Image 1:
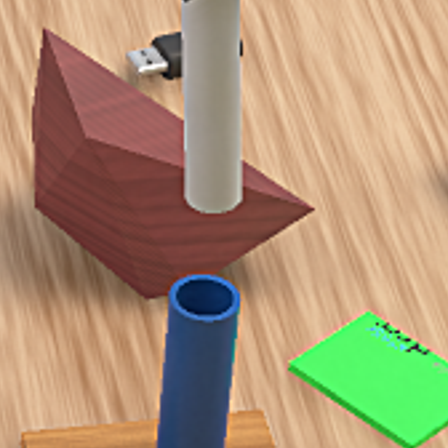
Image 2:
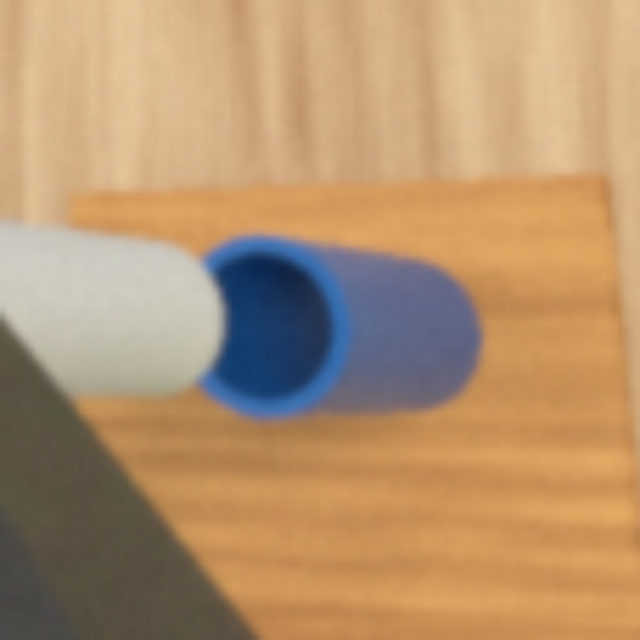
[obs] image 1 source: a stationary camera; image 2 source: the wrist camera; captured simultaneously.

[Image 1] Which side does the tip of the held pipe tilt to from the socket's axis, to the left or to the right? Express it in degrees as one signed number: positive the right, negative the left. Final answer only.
5
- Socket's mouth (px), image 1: (204, 297)
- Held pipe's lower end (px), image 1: (213, 195)
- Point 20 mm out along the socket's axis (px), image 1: (213, 212)
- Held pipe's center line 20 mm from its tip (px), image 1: (212, 106)
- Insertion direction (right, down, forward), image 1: [0.00, 0.78, 0.62]
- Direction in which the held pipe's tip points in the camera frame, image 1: [0.09, 0.78, 0.62]
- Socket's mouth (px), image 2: (262, 325)
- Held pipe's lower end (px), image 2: (152, 318)
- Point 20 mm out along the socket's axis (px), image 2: (173, 319)
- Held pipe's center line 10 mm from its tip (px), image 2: (86, 313)
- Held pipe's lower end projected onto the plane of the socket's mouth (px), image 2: (259, 325)
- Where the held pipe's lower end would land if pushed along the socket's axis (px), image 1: (203, 297)
